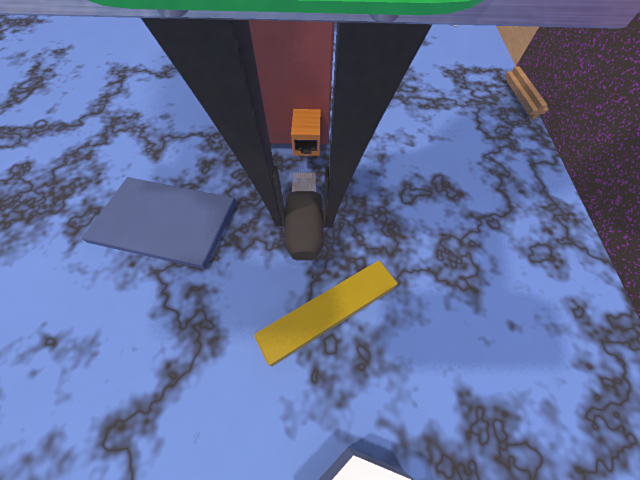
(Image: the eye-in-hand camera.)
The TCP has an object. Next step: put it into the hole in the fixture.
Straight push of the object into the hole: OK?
Not yet. Tilt the object's rear end 2° to the left, pivoting on its tip. Then slide it straight in.
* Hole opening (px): (305, 145)
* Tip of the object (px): (304, 176)
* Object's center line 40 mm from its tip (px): (304, 243)
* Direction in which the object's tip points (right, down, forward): [-0.03, -0.86, 0.51]
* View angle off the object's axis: 46°
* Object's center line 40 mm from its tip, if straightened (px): (300, 243)
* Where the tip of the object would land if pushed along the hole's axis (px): (305, 145)
